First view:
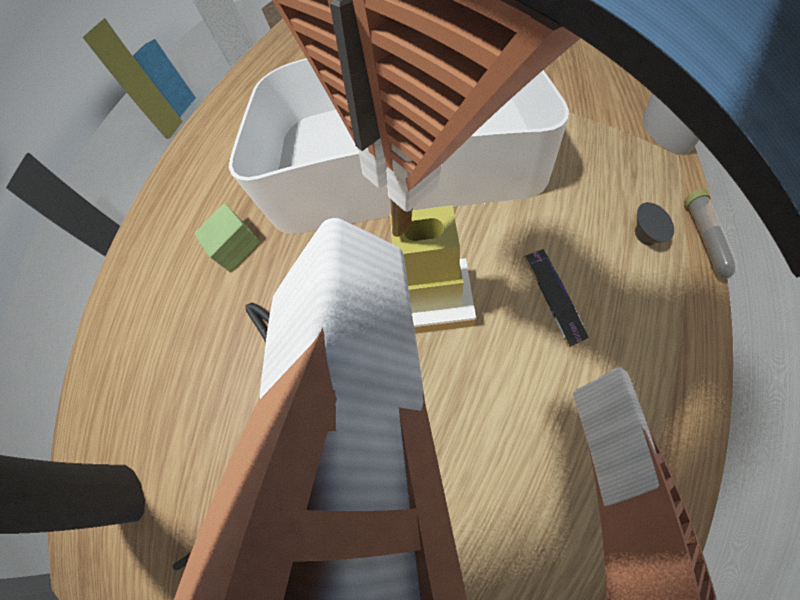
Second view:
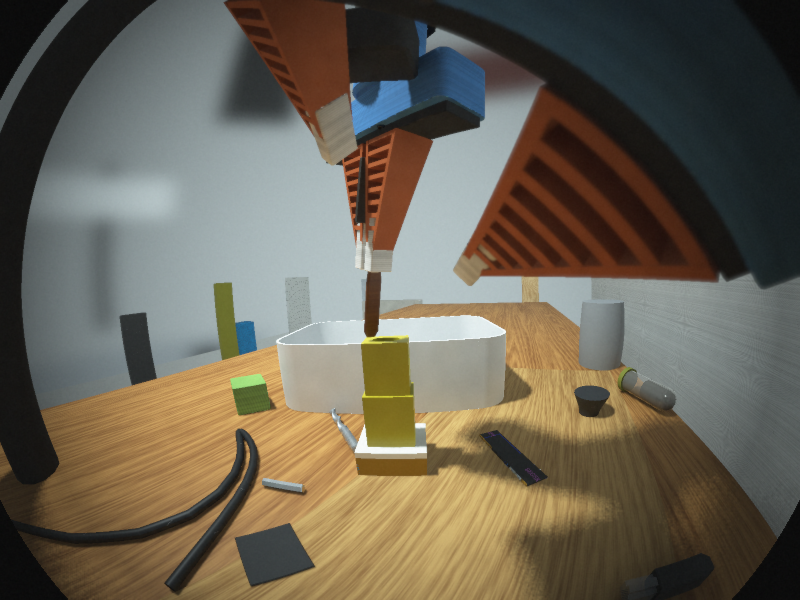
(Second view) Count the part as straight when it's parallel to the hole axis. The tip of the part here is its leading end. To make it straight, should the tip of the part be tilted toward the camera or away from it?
The tip should be tilted 10° toward the camera.
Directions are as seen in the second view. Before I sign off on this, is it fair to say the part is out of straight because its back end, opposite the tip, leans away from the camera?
No
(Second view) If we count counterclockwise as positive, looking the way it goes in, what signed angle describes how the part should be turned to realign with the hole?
-40°
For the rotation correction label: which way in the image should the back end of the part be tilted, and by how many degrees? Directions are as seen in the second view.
Left, 6°
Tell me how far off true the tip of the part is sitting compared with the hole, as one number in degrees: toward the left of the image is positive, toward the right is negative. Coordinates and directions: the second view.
6°
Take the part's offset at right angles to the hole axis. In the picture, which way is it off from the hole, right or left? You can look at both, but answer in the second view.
left
